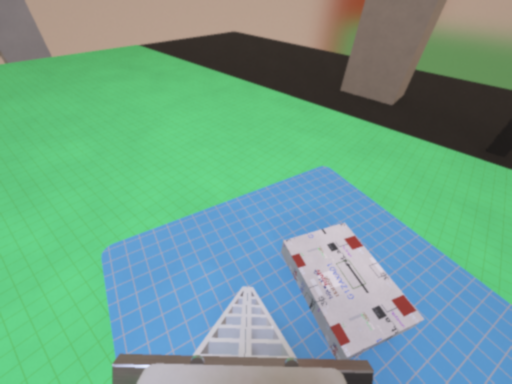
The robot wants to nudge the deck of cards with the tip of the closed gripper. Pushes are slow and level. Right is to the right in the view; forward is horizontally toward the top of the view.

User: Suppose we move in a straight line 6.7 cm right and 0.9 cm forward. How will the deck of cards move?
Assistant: It slides along with almost no turn.

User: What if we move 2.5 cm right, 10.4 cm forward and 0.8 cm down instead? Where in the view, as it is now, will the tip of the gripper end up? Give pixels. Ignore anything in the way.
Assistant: [274, 195]

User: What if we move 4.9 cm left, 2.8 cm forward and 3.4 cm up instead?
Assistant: [176, 224]

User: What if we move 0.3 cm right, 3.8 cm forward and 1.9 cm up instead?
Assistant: [253, 228]
